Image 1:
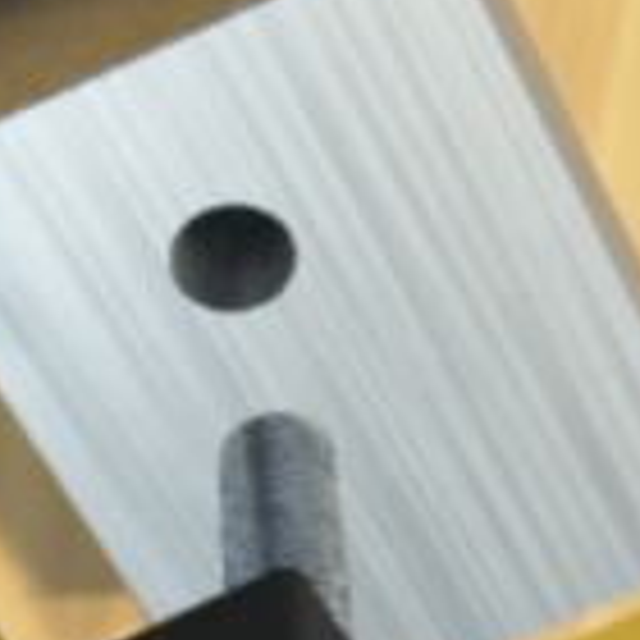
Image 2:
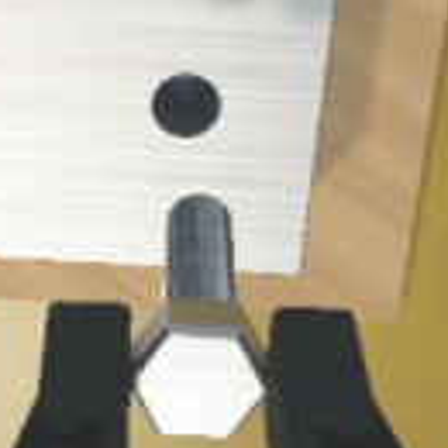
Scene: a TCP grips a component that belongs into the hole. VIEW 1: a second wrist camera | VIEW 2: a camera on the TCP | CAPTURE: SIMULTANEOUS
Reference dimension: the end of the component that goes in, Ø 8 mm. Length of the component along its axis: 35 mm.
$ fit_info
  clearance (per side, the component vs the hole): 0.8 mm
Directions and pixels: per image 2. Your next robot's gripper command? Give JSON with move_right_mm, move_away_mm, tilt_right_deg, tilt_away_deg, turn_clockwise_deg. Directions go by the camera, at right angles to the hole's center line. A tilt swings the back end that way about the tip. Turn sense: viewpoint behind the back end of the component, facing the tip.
{"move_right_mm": -0.8, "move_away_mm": -2.8, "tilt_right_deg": 2, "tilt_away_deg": 1, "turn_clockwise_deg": 0}
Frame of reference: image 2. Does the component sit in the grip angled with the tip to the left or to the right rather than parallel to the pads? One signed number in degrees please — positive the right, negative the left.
2
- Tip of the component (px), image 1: (278, 456)
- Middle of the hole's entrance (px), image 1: (233, 258)
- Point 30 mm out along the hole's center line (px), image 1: (250, 503)
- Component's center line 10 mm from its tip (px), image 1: (285, 556)
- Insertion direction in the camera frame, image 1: [-0.11, -0.48, 0.87]
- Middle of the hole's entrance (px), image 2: (186, 105)
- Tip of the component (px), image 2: (199, 221)
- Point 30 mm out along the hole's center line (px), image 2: (191, 209)
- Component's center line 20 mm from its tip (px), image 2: (199, 306)
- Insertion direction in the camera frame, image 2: [-0.01, -0.42, 0.91]
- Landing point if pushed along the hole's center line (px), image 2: (192, 124)
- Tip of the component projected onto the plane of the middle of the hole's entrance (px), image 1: (258, 232)
